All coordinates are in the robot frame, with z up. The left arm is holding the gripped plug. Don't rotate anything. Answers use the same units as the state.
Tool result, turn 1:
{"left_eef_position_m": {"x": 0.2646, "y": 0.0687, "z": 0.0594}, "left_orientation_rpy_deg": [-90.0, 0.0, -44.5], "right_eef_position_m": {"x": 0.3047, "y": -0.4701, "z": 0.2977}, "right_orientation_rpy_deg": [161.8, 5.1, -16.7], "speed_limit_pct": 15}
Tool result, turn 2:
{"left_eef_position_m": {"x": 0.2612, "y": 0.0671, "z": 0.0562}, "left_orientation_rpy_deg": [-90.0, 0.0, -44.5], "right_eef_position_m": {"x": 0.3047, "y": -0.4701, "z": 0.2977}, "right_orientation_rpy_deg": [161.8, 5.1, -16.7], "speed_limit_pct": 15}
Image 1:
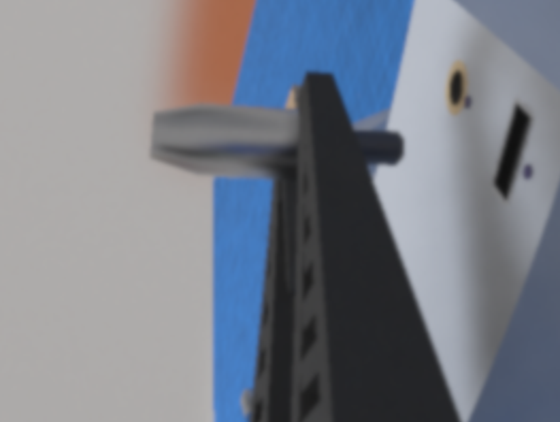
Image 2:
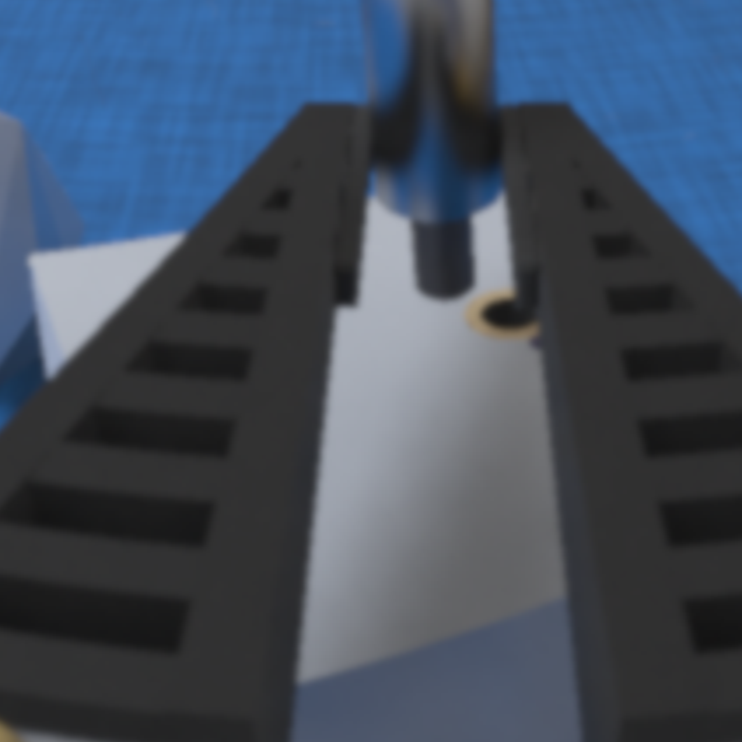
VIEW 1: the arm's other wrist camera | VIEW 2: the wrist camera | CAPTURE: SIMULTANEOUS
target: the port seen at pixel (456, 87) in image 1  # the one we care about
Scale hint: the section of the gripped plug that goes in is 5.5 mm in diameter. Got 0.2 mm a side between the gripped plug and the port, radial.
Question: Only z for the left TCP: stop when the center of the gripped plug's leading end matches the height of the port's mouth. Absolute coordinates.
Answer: {"x": 0.2612, "y": 0.0671, "z": 0.0476}
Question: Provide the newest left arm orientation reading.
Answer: [-90.0, 0.0, -44.5]
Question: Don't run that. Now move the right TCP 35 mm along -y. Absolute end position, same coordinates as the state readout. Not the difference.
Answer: {"x": 0.3047, "y": -0.5051, "z": 0.2977}
